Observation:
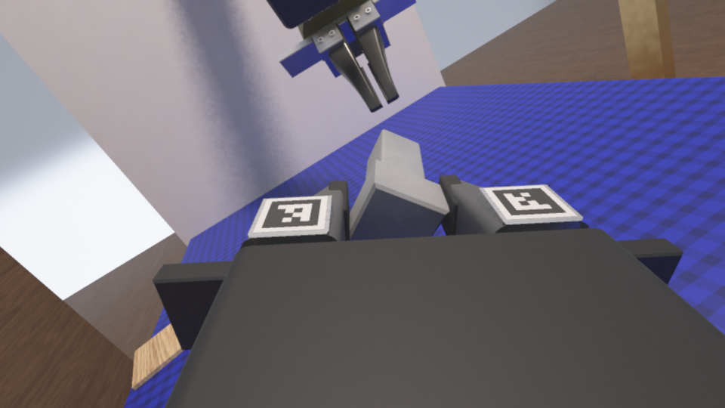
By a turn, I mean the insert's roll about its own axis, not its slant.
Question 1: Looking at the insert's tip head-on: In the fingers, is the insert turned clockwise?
no
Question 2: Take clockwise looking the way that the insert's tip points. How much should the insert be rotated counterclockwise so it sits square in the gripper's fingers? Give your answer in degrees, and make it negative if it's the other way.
24
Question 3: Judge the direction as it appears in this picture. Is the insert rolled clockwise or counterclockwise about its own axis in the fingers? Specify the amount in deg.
24 degrees clockwise
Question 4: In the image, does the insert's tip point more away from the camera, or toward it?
away
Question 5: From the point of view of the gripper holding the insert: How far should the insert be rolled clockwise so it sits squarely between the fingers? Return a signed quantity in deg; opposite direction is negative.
-24
